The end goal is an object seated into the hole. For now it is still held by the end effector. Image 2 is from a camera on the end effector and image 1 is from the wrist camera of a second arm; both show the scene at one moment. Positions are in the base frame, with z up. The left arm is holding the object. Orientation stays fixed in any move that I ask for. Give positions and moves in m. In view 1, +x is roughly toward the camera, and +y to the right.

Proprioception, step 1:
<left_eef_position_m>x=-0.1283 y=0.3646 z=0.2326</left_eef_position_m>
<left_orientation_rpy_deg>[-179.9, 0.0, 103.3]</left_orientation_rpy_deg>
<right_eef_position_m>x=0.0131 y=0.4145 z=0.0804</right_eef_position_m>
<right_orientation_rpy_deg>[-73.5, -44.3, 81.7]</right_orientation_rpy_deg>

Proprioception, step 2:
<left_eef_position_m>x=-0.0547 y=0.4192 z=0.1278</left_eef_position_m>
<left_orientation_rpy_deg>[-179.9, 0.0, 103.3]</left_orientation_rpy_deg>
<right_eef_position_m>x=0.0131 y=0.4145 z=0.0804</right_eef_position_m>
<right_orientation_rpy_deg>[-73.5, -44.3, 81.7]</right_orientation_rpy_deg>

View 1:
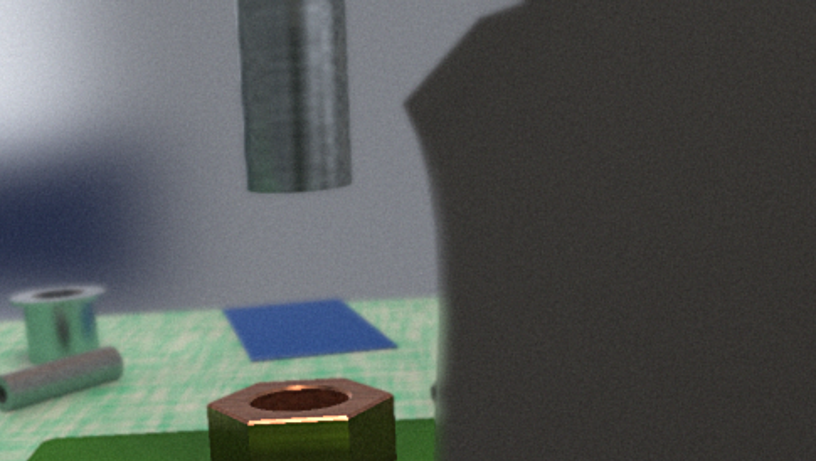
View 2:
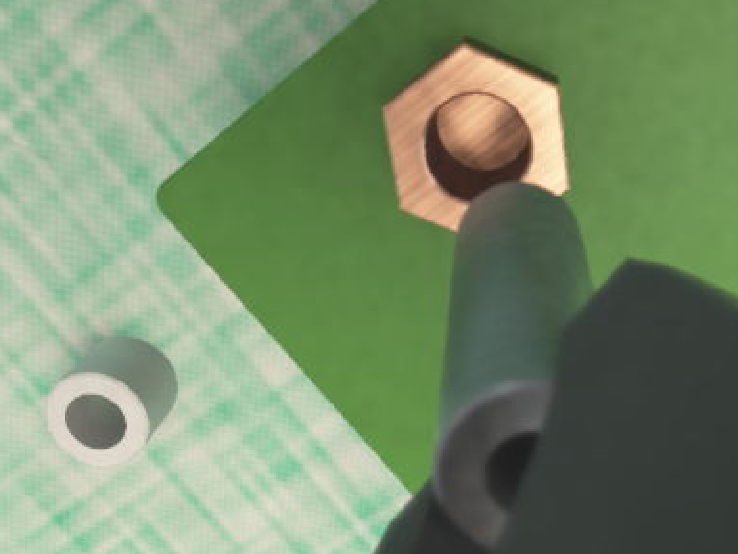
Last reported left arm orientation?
[-179.9, 0.0, 103.3]
